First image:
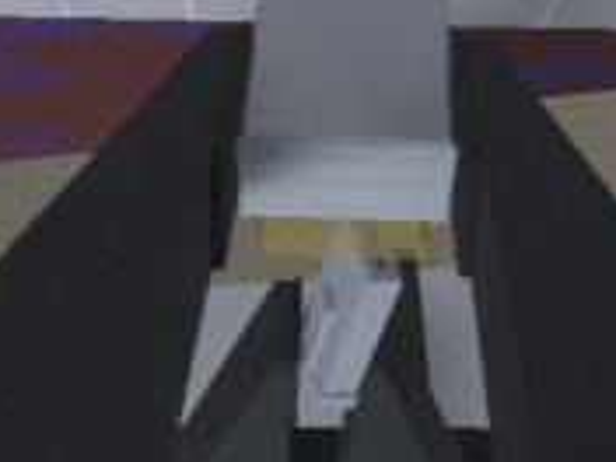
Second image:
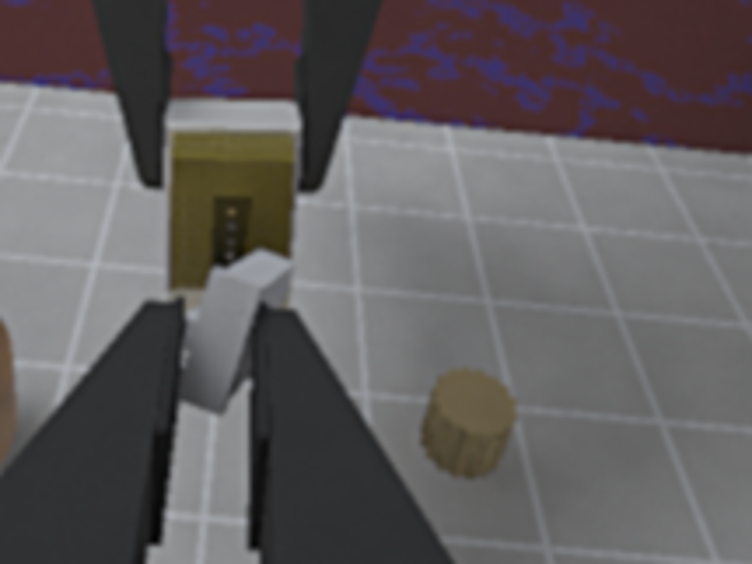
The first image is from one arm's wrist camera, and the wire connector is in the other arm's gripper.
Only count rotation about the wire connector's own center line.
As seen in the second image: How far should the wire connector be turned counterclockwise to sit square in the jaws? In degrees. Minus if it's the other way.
+13

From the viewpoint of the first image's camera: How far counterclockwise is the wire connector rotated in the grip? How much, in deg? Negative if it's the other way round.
+13

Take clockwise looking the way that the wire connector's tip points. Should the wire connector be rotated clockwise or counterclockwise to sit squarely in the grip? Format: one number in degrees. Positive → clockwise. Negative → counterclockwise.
-13
